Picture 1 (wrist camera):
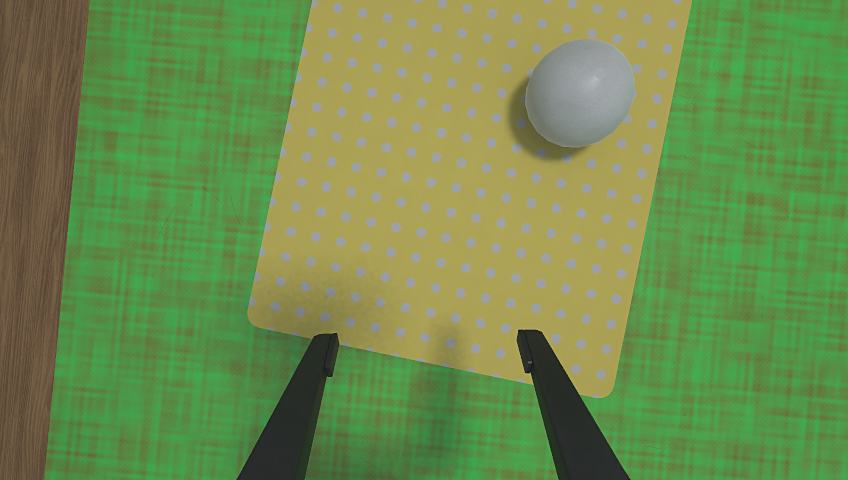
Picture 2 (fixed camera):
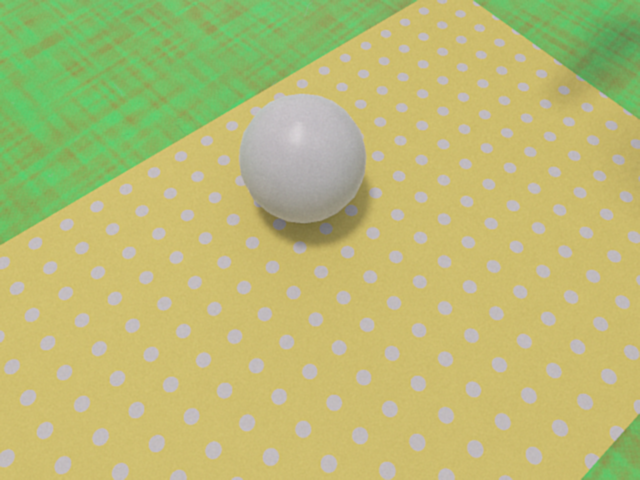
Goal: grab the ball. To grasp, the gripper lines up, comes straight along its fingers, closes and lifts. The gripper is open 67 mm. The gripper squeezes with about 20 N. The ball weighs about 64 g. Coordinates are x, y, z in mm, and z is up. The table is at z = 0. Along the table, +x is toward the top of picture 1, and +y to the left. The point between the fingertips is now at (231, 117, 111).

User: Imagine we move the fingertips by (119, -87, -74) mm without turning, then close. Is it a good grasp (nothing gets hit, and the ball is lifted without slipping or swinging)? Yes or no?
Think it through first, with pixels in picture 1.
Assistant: Open fingertips: (521, 95) and (639, 92)
Their height above the table: 36 mm
Way in: clear.
The fingers overlap it by 23 mm from their tips.
Width at the pads: 56 mm
Once gripped, the pads press on it about 15° from head-on.
Weight: about 64 g
Center of mass: (577, 95)
The pads can hold that.
Answer: Yes

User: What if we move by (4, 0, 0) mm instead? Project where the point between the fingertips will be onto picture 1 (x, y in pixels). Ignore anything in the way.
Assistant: (427, 324)

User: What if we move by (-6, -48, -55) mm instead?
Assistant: (520, 322)
